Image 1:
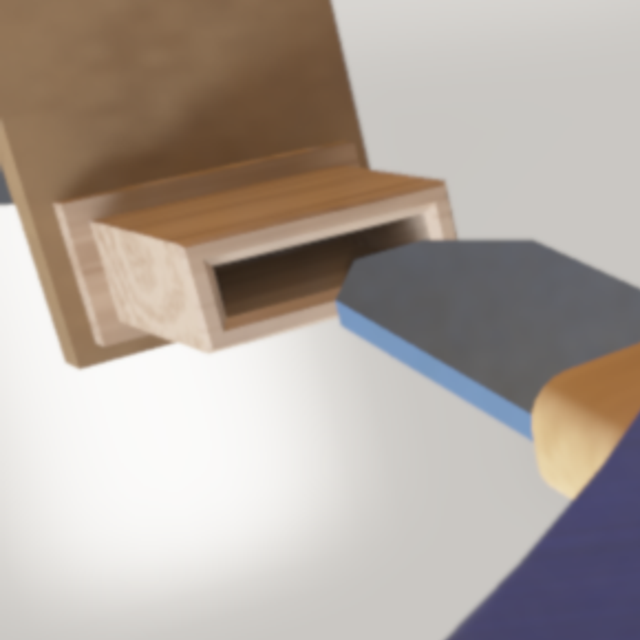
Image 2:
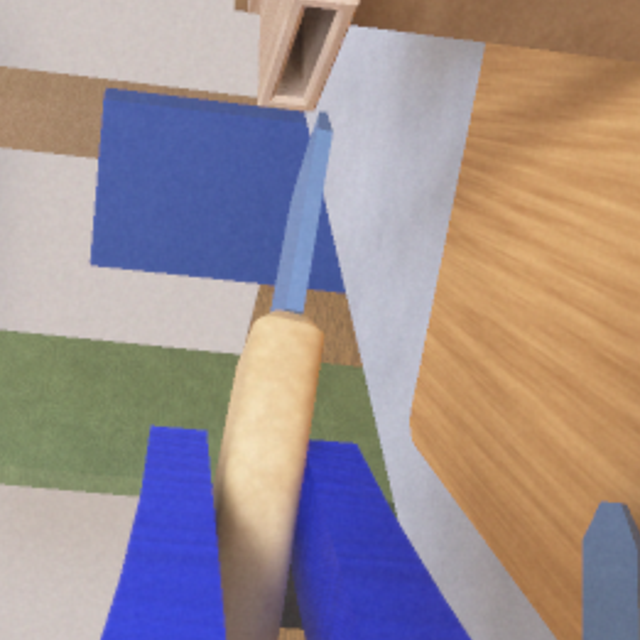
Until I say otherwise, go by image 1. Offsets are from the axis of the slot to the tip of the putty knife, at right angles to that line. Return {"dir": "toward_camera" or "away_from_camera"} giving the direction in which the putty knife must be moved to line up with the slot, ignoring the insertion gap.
{"dir": "away_from_camera"}
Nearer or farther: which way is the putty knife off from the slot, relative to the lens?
Nearer
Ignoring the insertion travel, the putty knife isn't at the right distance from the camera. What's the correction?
Move it farther from the camera.
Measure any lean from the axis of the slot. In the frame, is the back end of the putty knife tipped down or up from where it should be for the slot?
down
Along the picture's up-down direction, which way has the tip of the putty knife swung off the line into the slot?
Upward
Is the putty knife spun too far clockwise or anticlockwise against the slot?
anticlockwise
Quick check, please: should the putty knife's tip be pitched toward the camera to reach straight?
No
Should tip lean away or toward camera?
away
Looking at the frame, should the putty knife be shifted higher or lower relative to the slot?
Lower
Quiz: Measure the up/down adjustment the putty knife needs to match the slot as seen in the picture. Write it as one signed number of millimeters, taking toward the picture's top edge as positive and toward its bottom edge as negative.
-1.9 mm
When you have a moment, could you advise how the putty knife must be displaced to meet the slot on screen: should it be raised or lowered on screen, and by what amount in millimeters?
Lowered, 1.9 mm
